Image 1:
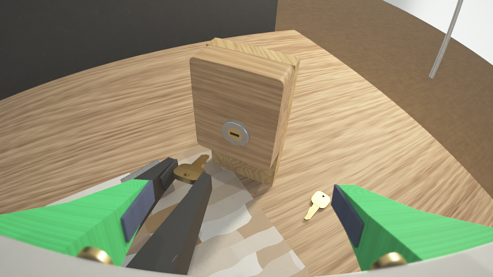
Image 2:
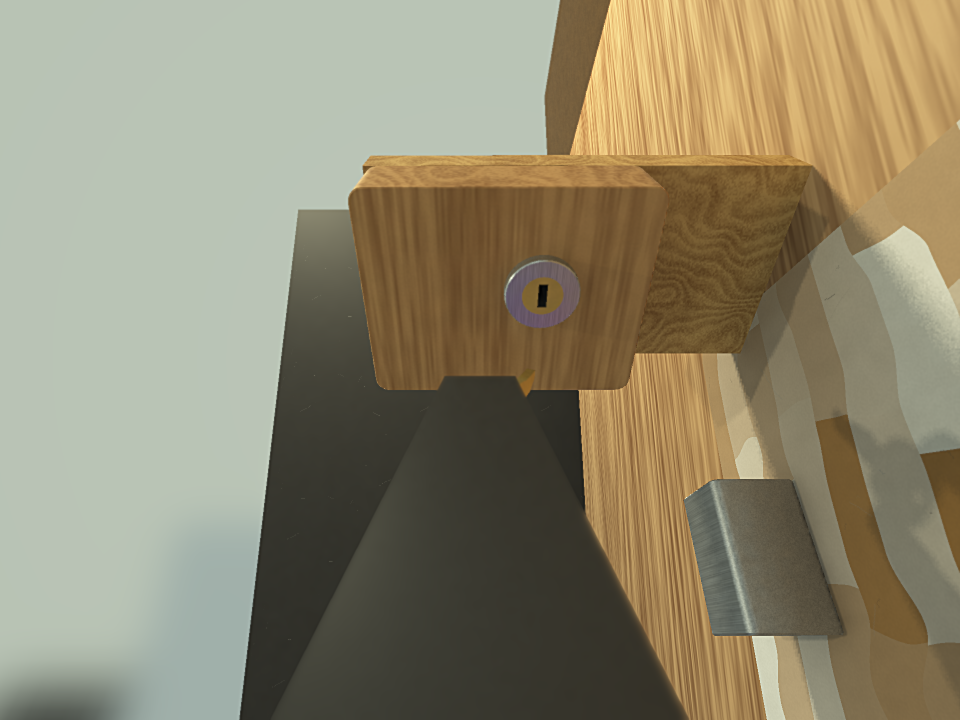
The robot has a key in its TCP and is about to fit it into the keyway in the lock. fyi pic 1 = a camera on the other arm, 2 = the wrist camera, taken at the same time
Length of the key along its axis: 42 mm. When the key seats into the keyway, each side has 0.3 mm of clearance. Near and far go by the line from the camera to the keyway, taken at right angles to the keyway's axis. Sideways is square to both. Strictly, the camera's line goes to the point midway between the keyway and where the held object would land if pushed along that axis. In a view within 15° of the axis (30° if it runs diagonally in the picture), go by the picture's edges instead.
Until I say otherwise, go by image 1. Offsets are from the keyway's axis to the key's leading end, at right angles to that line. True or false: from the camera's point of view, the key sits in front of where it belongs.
True
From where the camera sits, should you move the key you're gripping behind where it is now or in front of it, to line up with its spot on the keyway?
Behind
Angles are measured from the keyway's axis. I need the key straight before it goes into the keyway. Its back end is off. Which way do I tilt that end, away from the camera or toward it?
Away from the camera.
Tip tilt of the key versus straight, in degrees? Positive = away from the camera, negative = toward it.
+27°
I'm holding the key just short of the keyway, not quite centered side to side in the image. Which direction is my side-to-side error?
Leftward.
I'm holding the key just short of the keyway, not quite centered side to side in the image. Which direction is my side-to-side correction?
Rightward.
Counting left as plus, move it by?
-7 mm
